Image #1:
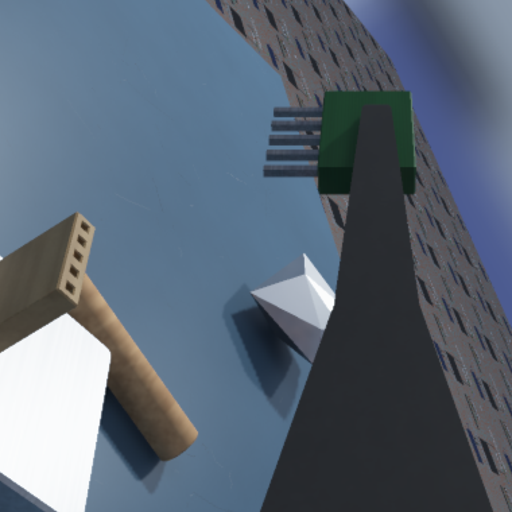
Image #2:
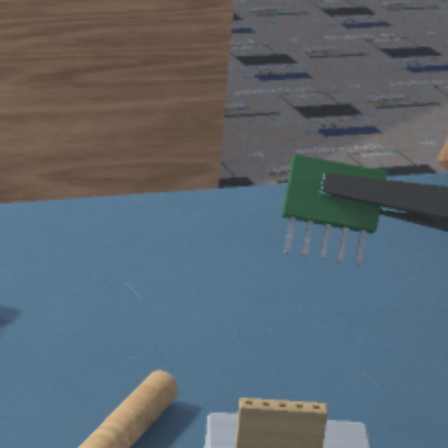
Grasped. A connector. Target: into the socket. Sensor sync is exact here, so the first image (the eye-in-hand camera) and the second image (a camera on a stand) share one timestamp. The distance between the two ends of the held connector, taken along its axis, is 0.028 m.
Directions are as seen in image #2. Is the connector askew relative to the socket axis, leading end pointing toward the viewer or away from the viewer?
Toward

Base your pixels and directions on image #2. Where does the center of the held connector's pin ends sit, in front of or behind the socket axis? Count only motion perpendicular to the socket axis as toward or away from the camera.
In front

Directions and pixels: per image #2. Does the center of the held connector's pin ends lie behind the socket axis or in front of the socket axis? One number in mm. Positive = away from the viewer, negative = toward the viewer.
-2

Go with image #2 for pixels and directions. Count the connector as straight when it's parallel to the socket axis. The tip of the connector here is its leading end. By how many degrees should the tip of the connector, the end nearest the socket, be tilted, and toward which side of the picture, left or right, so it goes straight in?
3° to the right

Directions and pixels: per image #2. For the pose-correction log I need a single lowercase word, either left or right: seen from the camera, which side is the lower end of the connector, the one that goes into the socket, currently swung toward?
left
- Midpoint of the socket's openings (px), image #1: [78, 256]
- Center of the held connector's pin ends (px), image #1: [269, 140]
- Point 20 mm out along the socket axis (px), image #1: [154, 208]
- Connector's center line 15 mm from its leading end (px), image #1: [347, 140]
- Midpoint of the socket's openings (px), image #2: [283, 404]
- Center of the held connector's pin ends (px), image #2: [322, 258]
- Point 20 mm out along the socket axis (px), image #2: [290, 346]
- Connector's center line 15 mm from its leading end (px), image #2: [331, 207]
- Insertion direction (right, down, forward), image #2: [-0.02, 0.87, 0.49]
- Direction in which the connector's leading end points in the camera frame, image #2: [-0.19, 0.98, -0.04]
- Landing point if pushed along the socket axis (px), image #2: [302, 409]
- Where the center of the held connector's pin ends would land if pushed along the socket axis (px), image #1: [65, 266]

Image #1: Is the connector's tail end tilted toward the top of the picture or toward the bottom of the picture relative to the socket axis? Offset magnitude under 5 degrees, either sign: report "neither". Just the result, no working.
Down

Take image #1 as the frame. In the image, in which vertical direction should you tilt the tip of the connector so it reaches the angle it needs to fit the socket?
Down
